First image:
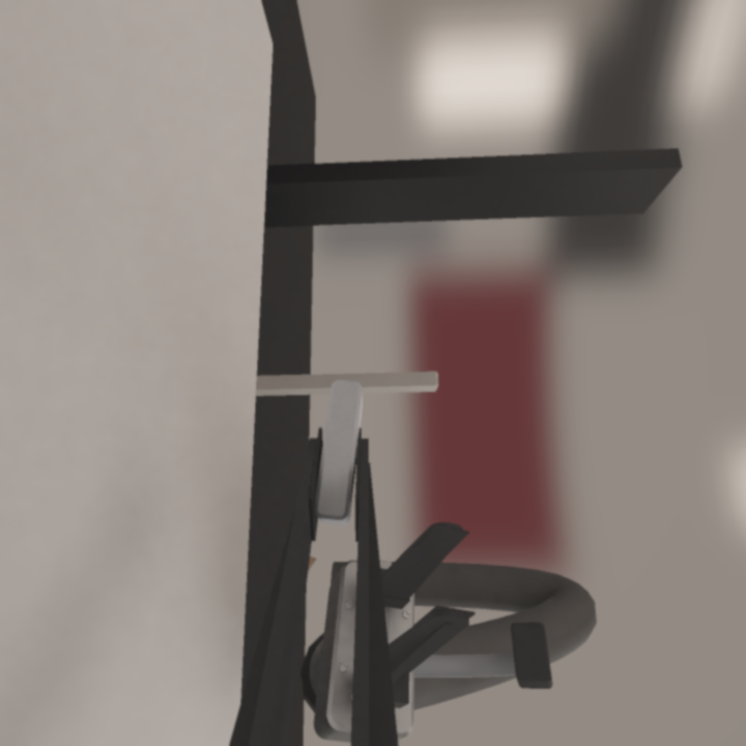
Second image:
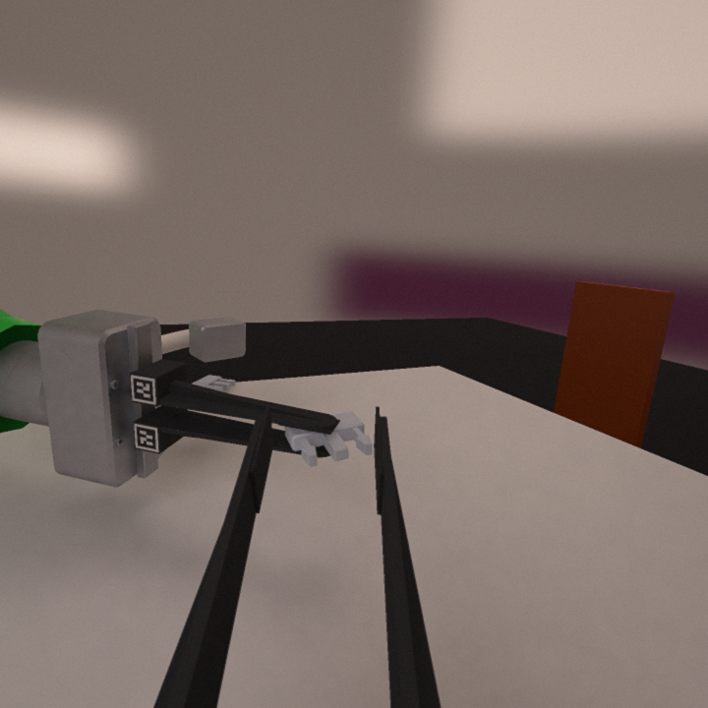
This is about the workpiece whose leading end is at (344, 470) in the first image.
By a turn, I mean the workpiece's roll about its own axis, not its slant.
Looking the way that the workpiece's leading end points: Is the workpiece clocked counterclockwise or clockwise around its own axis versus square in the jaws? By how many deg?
5° clockwise
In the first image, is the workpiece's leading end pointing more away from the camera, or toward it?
Away
